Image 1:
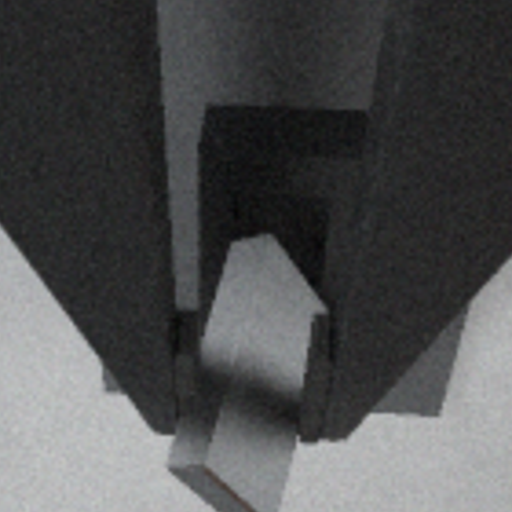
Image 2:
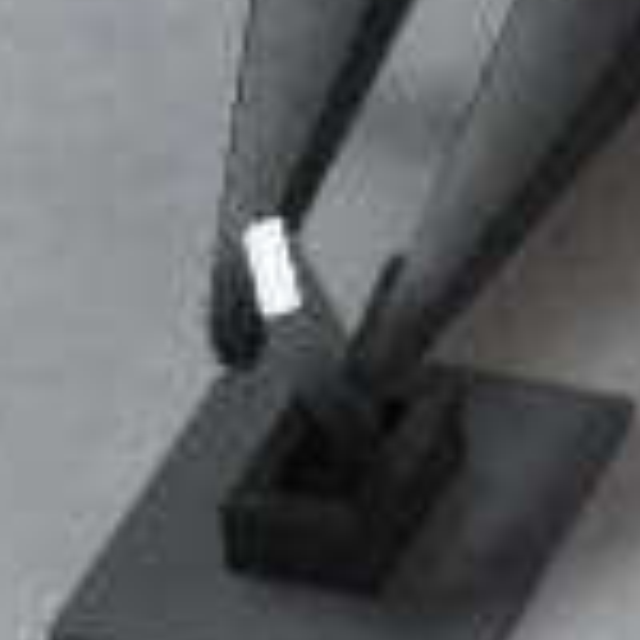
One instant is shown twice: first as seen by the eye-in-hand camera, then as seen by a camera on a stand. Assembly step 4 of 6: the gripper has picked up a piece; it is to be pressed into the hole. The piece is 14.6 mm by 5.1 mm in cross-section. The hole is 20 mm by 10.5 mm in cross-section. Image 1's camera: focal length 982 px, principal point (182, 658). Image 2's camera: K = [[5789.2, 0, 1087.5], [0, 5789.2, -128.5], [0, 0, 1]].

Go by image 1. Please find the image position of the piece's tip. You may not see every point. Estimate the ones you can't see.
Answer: (284, 276)
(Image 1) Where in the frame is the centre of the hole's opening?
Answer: (276, 274)
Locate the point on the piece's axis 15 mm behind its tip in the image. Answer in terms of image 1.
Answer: (251, 393)
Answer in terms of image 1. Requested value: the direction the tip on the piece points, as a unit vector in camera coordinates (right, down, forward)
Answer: [0.26, -0.94, 0.21]
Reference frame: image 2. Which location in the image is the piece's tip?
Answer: (354, 413)
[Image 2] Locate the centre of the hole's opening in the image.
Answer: (342, 444)
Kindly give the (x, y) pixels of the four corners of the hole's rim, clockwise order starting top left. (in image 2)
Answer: (332, 385), (416, 400), (352, 504), (265, 488)
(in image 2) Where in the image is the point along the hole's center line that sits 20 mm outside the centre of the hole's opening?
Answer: (329, 304)
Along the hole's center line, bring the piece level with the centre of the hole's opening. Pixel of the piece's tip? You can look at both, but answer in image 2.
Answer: (356, 434)
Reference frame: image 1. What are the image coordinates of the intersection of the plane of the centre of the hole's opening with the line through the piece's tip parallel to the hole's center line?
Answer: (286, 259)
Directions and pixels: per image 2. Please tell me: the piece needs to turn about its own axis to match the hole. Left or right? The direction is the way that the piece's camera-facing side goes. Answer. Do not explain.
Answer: Left
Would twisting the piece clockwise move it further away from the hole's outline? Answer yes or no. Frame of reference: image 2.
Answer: No
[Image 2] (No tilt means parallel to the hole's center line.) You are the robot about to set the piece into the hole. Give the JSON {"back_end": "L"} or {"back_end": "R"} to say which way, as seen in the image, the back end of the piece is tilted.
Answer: {"back_end": "L"}
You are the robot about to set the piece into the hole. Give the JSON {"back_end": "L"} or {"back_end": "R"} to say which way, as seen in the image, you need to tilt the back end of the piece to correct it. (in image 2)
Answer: {"back_end": "R"}
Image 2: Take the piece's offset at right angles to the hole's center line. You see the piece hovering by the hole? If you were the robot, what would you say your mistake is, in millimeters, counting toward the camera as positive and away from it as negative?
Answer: -1.5 mm
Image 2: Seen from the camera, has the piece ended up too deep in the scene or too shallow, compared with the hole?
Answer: Too deep
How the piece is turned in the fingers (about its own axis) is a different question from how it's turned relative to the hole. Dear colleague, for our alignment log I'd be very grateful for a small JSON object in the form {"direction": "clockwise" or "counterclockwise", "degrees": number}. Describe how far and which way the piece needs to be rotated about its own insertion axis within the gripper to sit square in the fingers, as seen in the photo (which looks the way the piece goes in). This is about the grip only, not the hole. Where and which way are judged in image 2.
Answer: {"direction": "clockwise", "degrees": 32}
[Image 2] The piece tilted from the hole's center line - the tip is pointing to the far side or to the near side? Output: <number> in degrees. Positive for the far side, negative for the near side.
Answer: 13
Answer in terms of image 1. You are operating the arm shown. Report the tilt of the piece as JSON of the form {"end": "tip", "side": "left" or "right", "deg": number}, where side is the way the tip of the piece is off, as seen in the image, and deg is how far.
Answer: {"end": "tip", "side": "right", "deg": 8}
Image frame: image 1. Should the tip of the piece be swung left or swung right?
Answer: It should be swung left.
